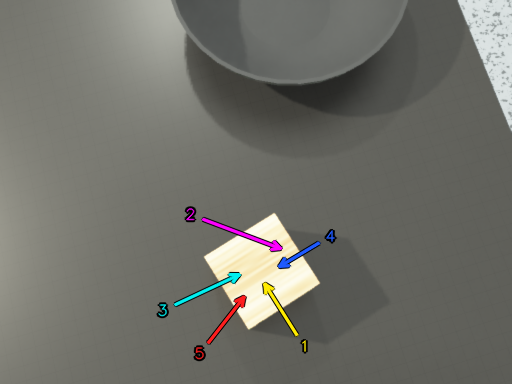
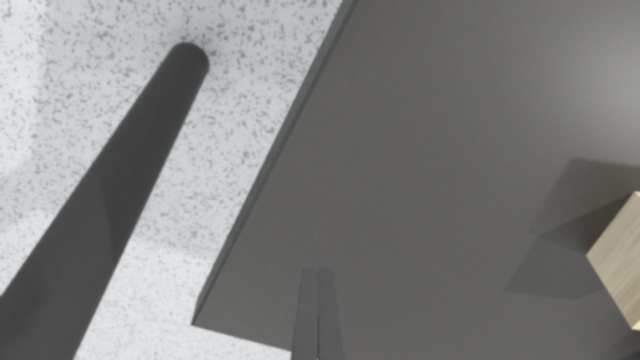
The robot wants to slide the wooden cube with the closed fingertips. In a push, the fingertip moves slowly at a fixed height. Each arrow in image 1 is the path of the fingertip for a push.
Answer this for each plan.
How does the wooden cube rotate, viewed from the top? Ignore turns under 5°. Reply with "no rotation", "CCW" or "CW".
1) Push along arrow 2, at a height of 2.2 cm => CW
